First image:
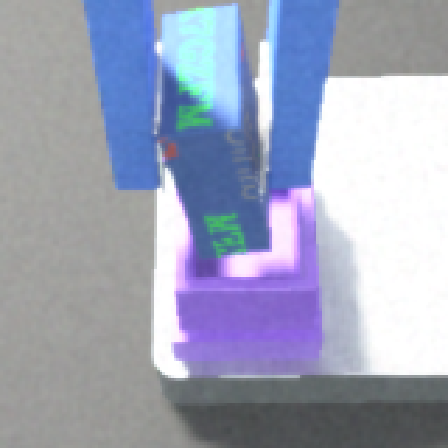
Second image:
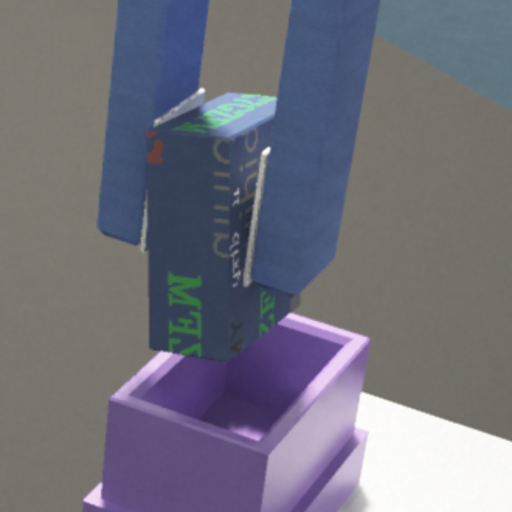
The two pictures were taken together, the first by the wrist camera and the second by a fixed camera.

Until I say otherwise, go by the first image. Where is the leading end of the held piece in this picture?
[235, 194]

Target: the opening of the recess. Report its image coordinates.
[243, 194]

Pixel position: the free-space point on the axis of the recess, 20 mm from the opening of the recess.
[243, 136]

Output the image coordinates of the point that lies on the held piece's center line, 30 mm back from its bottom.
[203, 84]

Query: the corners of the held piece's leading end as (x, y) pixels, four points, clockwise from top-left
[201, 142], [267, 134], [272, 252], [200, 260]

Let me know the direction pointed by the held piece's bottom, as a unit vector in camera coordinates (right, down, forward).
[0.20, 0.58, 0.79]

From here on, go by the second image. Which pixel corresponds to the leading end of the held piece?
[227, 328]

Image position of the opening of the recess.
[245, 366]

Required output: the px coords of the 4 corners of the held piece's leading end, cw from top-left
[149, 350], [226, 296], [299, 307], [228, 363]

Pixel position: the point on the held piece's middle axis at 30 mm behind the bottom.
[228, 139]

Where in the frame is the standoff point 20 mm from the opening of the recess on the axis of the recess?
[259, 255]

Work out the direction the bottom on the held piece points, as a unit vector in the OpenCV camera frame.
[0.00, 0.93, 0.36]

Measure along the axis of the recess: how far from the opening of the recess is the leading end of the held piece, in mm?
9.0 mm

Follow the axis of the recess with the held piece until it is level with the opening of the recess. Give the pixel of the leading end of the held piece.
[221, 377]

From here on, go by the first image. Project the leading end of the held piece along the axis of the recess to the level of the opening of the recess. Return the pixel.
[235, 218]

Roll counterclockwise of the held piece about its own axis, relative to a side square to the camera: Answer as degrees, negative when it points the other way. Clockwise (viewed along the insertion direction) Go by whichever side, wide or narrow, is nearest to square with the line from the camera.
-11.8

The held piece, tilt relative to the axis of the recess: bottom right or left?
Right

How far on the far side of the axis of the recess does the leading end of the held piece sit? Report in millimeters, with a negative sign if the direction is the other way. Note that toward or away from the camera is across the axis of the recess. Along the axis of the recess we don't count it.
-5.6

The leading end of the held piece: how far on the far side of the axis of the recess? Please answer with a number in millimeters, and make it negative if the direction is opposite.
-5.6

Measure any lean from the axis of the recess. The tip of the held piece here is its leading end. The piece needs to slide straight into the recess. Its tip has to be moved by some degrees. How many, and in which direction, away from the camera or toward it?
6.3 degrees, away from the camera.

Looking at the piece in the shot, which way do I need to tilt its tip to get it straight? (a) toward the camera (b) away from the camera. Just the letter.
b

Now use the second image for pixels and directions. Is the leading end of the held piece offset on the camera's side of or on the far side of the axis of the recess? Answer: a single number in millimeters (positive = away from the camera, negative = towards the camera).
-4.5

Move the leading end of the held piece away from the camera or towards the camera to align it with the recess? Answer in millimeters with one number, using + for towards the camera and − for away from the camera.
-4.5
